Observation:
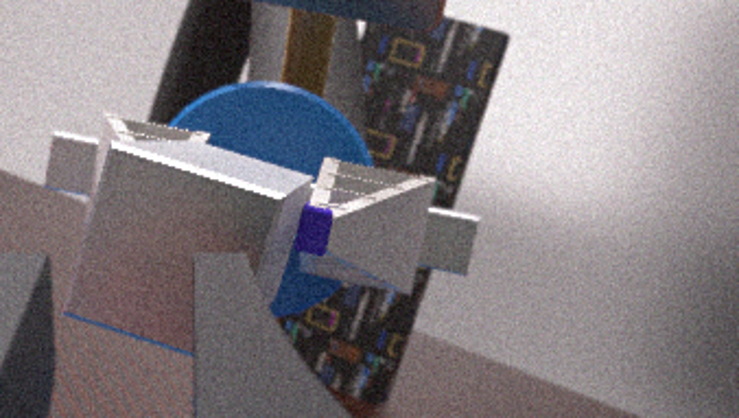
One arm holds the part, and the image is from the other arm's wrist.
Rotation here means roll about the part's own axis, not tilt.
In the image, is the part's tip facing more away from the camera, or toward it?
toward
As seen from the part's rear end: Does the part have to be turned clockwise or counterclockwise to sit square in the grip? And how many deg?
5.6 deg clockwise
